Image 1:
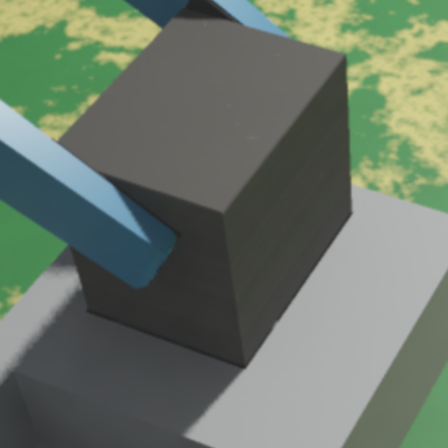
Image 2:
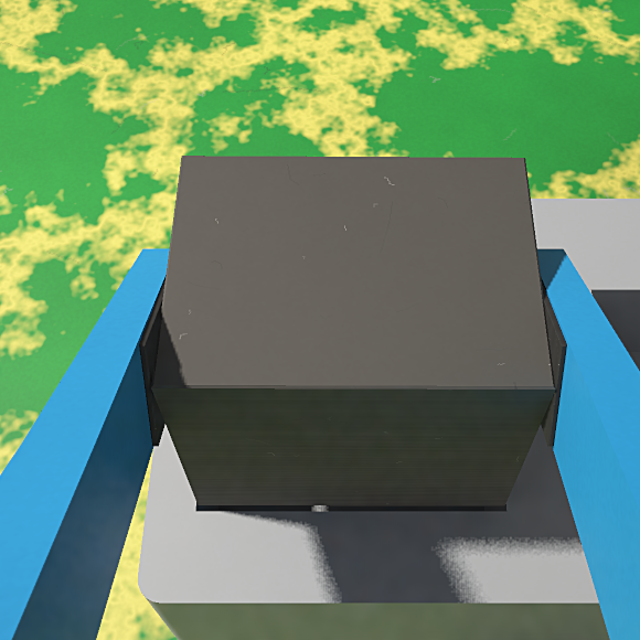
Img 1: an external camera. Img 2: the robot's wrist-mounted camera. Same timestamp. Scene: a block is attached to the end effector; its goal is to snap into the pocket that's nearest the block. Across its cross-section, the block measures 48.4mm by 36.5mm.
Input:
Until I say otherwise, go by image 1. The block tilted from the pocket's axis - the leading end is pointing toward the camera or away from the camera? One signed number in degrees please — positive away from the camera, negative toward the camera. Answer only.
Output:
1
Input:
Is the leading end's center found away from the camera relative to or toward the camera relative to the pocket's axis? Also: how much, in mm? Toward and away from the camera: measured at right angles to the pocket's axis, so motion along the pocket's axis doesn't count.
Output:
toward, 0.2 mm
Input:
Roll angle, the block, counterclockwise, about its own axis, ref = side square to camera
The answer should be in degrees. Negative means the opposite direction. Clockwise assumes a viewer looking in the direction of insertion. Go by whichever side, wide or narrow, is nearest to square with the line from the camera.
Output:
-36
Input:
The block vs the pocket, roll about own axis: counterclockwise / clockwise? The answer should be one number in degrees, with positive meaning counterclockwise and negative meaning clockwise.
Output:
0
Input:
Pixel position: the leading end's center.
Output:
[224, 259]
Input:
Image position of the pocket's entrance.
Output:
[224, 260]
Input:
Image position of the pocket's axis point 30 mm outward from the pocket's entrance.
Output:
[207, 149]
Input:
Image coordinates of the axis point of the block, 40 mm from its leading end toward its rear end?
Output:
[201, 107]
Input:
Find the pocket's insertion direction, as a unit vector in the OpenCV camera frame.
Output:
[0.01, 0.63, 0.78]
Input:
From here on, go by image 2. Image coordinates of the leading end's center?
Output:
[351, 401]
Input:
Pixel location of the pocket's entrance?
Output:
[351, 404]
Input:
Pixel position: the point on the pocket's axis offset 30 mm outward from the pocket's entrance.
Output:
[351, 311]
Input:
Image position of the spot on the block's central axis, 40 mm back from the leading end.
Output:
[353, 267]
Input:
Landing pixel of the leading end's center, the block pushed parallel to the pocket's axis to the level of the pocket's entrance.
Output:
[351, 403]
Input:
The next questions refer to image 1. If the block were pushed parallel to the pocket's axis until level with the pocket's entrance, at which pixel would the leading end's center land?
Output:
[225, 260]
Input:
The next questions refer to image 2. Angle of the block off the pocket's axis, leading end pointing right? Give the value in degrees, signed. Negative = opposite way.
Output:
0
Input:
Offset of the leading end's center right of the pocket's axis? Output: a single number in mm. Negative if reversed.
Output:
0.0
